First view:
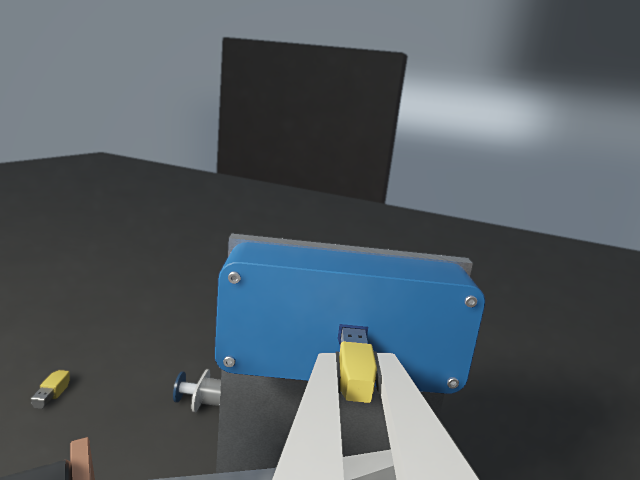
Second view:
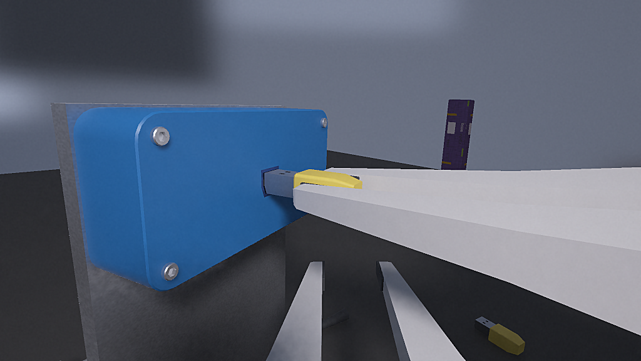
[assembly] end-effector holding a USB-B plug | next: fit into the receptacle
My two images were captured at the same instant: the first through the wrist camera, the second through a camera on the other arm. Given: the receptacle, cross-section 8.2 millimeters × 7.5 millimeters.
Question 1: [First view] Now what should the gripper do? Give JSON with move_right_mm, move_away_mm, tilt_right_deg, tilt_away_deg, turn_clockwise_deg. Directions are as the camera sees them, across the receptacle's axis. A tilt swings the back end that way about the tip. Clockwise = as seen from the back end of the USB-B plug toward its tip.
{"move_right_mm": -0.1, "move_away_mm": 0.1, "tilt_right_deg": 0, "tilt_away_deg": 0, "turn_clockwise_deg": 0}
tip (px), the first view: (352, 337)
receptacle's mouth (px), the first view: (352, 337)
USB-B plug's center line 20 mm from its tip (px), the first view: (356, 368)
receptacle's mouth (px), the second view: (270, 181)
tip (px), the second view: (270, 181)
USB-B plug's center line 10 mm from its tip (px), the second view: (295, 185)
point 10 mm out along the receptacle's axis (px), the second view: (295, 185)
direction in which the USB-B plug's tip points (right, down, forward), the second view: [-0.90, -0.13, 0.42]
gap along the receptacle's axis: 0.2 mm
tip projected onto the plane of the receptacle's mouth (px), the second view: (270, 181)
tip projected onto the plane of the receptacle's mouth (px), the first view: (352, 337)
